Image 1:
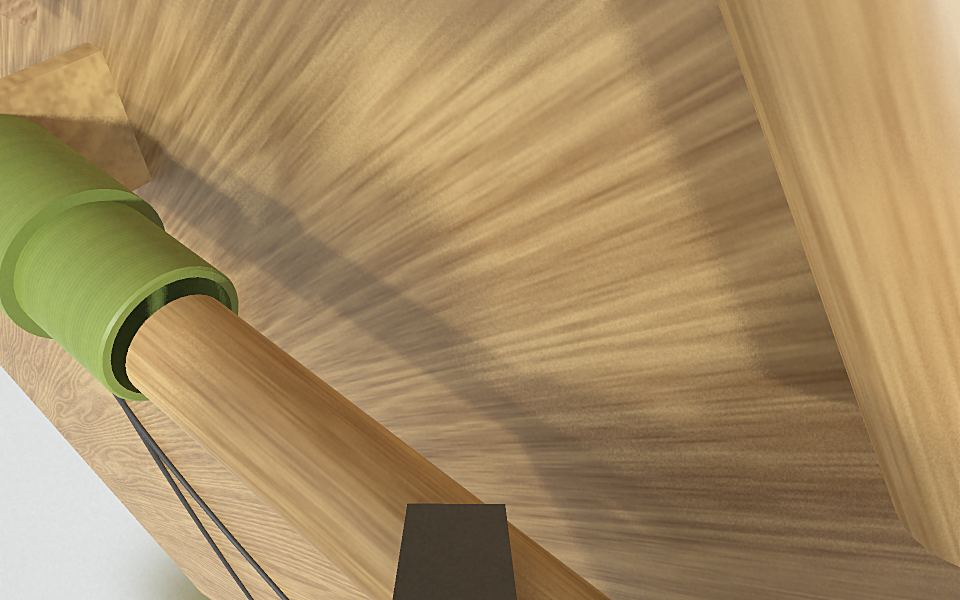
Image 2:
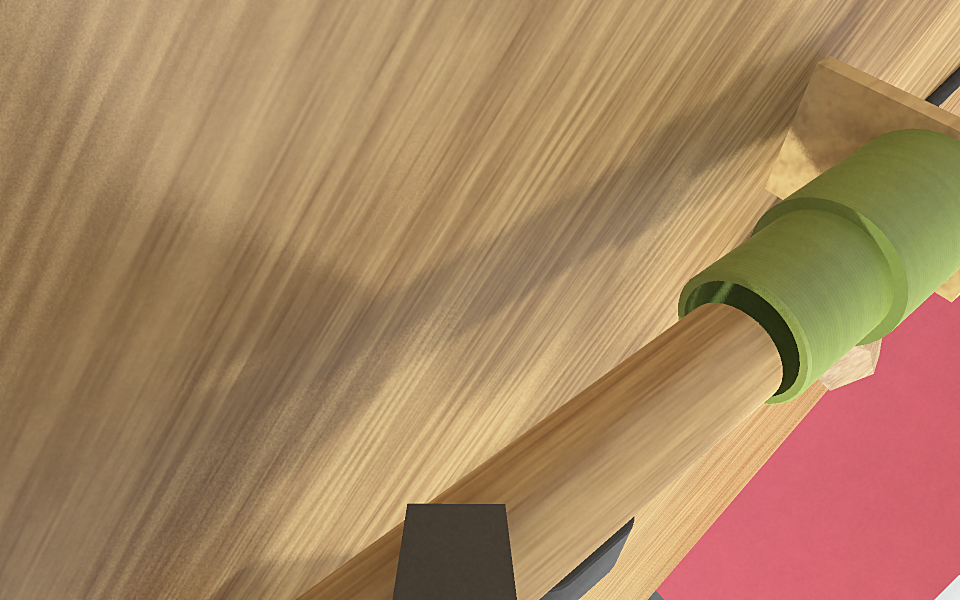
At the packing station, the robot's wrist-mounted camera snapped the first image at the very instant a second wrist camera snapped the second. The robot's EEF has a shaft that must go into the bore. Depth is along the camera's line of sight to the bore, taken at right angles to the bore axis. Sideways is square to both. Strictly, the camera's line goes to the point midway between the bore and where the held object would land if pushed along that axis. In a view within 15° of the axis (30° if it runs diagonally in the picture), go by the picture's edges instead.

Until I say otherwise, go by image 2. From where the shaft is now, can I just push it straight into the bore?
Yes. It's lined up and straight, so guide it straight in.
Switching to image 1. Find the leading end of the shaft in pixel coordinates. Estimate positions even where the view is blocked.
[171, 337]
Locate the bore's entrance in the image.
[175, 336]
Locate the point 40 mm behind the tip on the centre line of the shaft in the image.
[368, 500]
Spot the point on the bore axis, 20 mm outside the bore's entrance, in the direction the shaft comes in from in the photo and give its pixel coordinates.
[265, 410]
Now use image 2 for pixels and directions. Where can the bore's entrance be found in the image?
[738, 339]
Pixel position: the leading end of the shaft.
[740, 345]
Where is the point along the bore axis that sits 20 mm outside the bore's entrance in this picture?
[648, 410]
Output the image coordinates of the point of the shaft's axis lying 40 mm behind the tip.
[543, 502]
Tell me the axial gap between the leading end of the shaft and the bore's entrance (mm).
0.2 mm
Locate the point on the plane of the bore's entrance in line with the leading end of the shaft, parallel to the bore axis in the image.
[740, 344]
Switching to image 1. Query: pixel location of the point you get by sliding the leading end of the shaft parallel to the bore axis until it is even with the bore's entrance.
[170, 336]
